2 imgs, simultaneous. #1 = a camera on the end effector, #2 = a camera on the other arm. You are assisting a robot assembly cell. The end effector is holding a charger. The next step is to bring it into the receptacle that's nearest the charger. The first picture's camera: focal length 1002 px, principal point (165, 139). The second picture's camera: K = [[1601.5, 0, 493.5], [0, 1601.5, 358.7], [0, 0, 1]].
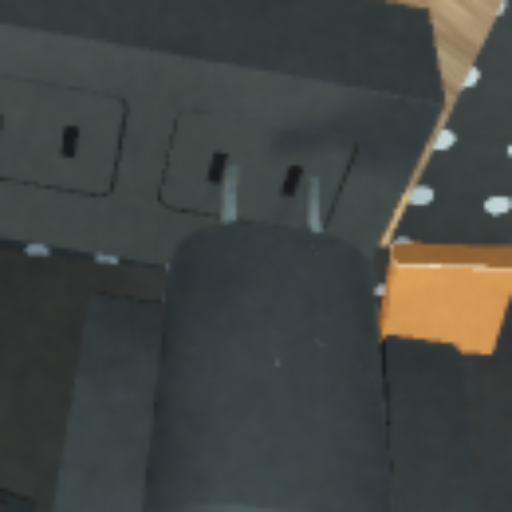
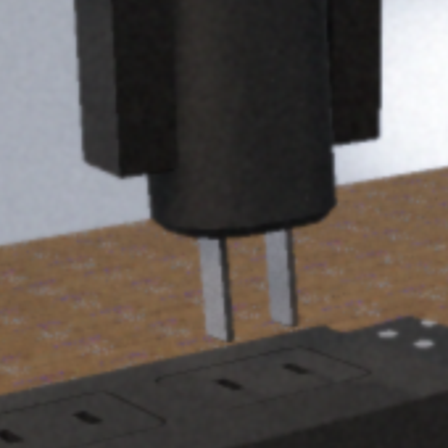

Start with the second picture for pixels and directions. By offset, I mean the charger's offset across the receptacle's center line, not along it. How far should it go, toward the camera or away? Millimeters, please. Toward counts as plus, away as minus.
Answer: +5.1 mm
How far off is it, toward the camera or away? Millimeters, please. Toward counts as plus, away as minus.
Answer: -5.1 mm
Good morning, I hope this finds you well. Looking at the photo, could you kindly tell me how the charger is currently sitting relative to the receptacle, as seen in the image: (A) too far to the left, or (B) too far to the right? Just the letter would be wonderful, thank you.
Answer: A
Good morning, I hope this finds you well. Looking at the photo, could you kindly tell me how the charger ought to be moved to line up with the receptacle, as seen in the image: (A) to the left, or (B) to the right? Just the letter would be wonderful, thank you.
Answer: B
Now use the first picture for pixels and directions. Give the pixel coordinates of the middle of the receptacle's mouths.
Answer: (254, 174)
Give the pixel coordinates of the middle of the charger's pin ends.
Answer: (269, 183)
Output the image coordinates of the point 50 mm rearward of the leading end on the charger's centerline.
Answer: (264, 473)
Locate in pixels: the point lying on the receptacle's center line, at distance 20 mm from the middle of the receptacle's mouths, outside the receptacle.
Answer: (251, 267)
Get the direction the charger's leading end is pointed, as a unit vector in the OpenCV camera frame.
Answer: [0.09, -0.68, 0.73]
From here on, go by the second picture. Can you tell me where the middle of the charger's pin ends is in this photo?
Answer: (253, 331)
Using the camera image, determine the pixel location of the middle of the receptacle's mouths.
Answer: (263, 376)
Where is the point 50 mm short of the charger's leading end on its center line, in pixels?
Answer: (230, 27)
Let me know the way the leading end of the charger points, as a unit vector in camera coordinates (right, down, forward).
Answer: [0.03, 0.96, 0.28]
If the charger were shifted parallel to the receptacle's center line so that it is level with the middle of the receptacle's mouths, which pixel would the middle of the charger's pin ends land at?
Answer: (256, 368)
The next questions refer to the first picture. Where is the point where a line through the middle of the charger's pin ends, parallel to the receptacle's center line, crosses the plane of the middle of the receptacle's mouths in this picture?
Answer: (270, 155)
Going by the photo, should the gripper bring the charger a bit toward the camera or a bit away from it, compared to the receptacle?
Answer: A bit away from the camera, 4.6 mm.
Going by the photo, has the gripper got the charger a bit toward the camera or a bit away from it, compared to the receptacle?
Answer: A bit toward the camera, 4.6 mm.
